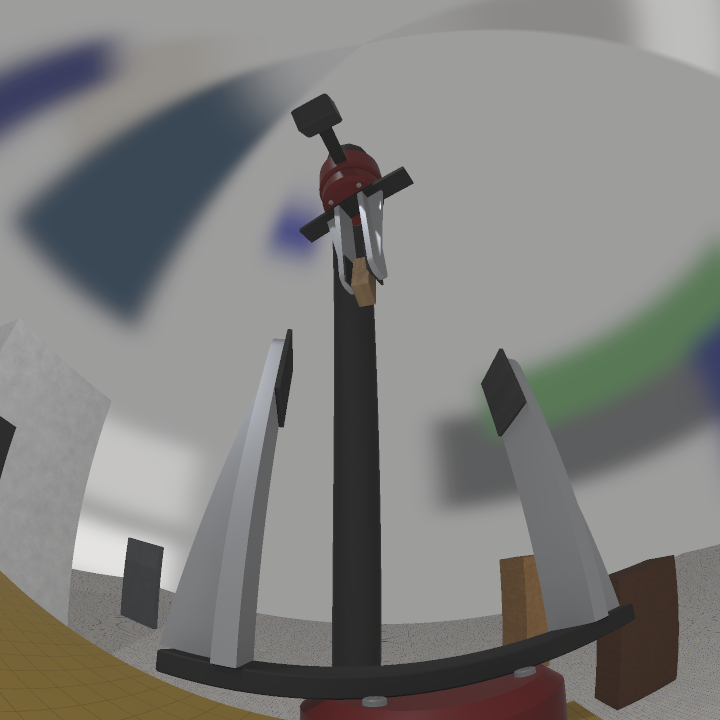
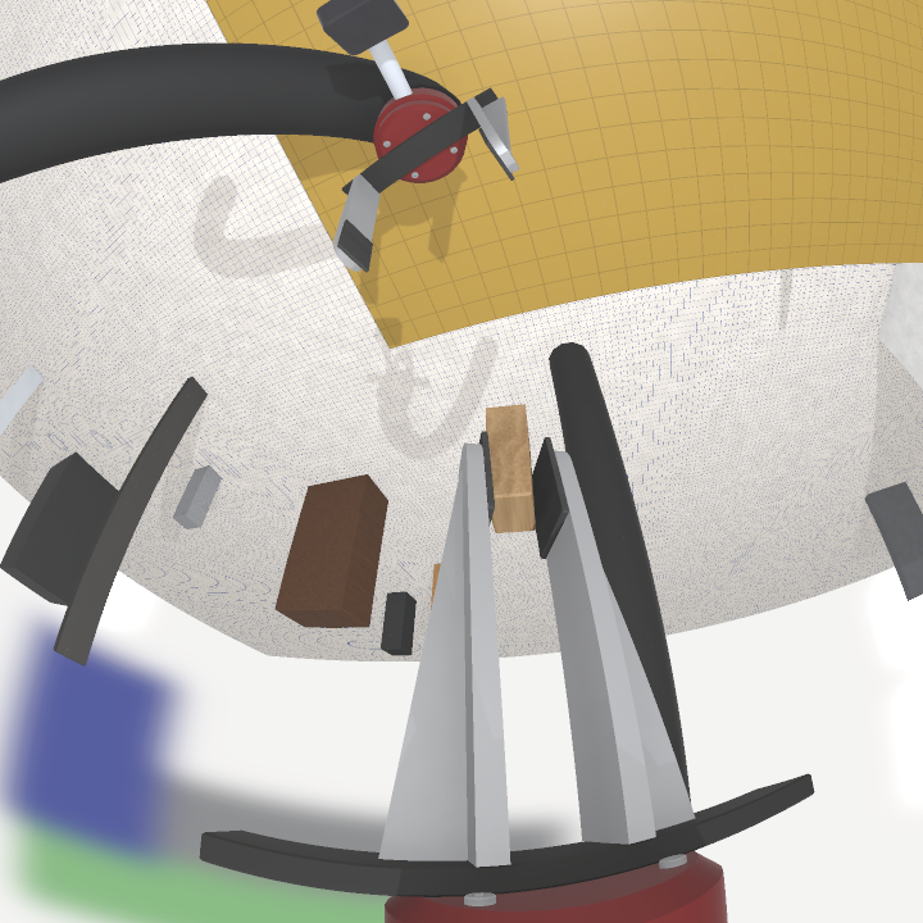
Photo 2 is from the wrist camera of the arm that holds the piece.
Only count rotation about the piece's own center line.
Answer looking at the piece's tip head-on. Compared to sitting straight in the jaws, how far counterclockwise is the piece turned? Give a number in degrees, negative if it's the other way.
-18
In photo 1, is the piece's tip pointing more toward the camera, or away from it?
toward
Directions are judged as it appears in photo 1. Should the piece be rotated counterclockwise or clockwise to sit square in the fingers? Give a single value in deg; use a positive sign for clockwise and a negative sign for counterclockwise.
-18
